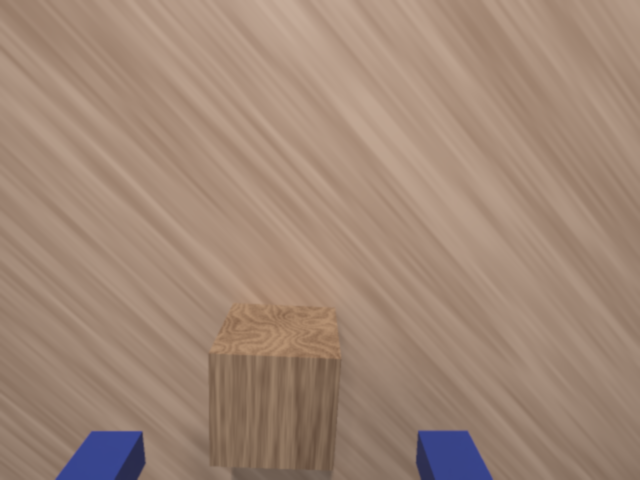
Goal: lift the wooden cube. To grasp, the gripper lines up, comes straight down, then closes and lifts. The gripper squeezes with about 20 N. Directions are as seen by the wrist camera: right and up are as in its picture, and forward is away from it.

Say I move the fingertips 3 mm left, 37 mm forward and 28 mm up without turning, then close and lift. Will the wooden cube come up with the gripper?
No.

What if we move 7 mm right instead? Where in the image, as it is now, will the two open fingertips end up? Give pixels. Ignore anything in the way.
[171, 444] and [441, 444]

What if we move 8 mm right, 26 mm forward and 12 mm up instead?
[205, 368] and [423, 368]
